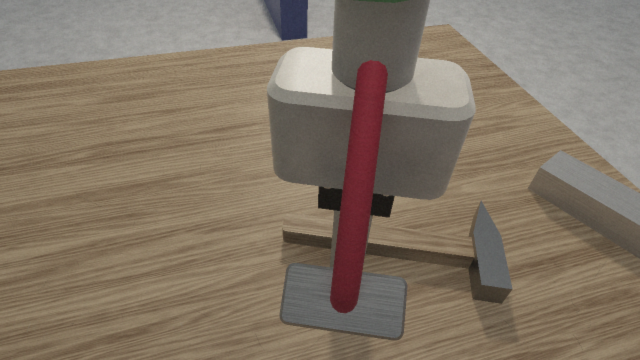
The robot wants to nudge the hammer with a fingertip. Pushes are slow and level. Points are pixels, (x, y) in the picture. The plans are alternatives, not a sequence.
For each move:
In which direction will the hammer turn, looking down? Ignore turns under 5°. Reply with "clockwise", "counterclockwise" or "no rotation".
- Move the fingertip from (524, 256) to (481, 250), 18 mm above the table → no rotation
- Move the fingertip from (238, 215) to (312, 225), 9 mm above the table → no rotation
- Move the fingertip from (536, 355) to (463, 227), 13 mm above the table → counterclockwise
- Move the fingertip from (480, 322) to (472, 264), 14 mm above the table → no rotation
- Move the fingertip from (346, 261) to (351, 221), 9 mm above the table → clockwise
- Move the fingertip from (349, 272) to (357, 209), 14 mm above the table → clockwise
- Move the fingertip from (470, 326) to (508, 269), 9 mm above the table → counterclockwise
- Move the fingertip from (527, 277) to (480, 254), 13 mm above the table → no rotation
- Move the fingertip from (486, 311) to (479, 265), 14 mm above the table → no rotation
